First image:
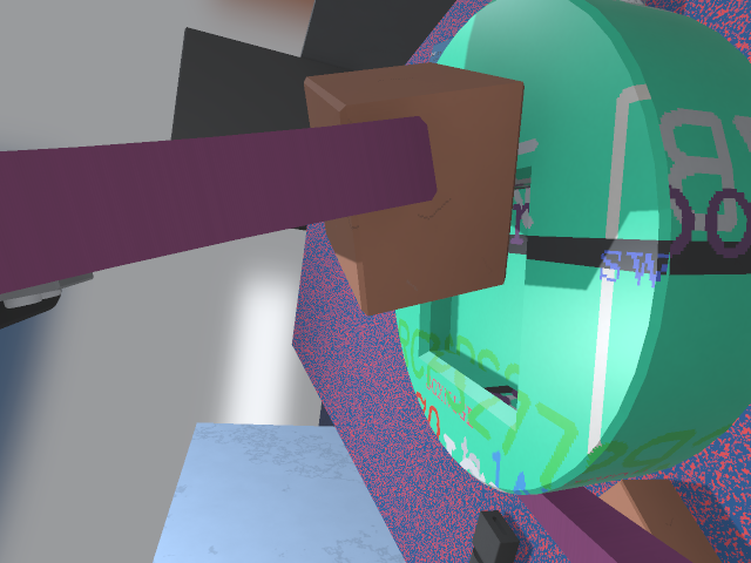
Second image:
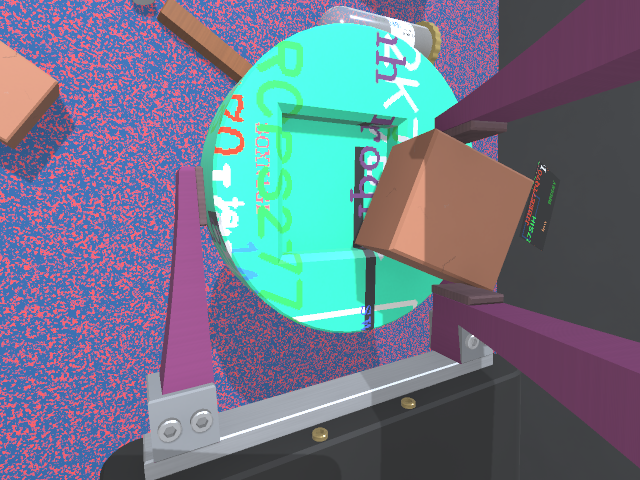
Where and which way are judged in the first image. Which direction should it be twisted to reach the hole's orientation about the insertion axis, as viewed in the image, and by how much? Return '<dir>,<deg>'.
counterclockwise,23

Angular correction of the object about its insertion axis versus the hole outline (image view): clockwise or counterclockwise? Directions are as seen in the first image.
counterclockwise

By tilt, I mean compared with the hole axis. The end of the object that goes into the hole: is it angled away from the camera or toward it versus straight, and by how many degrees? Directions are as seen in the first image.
Toward the camera, 3°

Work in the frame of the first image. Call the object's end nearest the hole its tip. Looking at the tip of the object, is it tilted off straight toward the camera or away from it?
Toward

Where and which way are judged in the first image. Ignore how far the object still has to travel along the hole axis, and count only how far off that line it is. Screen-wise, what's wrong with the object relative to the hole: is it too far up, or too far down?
It's too far up on the screen.

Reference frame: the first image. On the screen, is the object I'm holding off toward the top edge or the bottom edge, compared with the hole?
top

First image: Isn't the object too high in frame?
Yes

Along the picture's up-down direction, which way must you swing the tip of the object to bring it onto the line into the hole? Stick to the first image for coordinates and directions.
Downward

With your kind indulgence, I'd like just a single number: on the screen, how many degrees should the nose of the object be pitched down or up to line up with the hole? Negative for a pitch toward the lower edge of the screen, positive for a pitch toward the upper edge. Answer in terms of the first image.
-12°

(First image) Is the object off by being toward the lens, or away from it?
Toward the lens, 8.0 mm.

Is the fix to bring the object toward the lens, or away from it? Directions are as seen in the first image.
Away from the lens, 8.0 mm.

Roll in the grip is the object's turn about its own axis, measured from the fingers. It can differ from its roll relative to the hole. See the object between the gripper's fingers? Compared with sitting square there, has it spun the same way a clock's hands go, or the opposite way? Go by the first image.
It has spun the same way as a clock's hands, by 23°.

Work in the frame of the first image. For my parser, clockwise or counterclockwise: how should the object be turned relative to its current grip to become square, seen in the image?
counterclockwise
